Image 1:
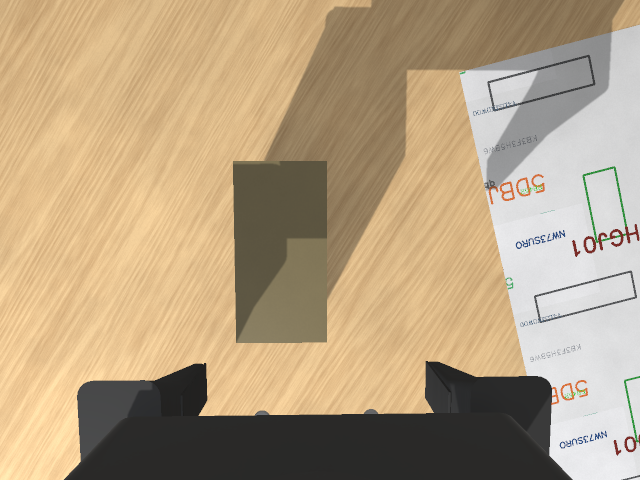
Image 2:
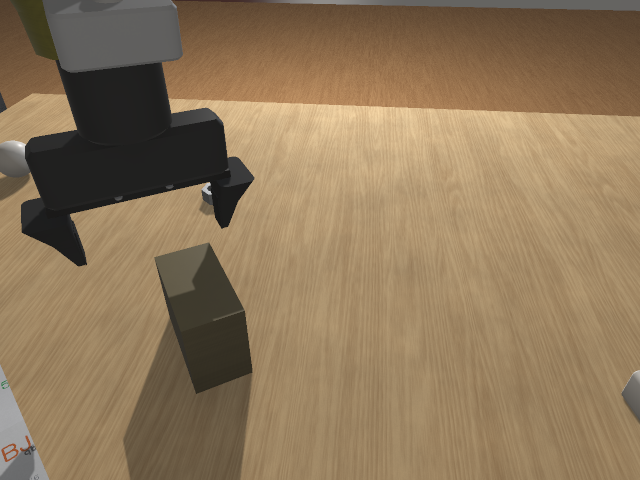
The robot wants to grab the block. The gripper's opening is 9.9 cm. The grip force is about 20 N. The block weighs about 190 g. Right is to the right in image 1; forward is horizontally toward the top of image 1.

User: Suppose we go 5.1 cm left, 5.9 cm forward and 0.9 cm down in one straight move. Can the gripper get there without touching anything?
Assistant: No.
